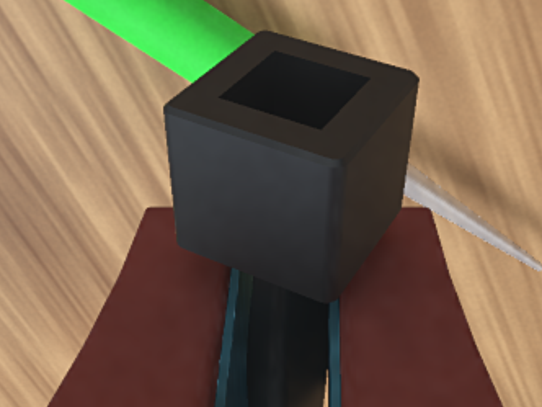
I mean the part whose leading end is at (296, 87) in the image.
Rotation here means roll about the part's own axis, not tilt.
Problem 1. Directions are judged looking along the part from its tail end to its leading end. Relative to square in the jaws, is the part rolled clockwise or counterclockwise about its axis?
Counterclockwise

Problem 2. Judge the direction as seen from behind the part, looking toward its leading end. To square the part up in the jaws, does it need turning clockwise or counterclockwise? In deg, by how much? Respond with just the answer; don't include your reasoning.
Clockwise, 27 degrees

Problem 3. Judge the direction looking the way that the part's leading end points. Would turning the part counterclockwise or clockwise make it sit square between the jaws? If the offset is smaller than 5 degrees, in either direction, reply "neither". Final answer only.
Clockwise
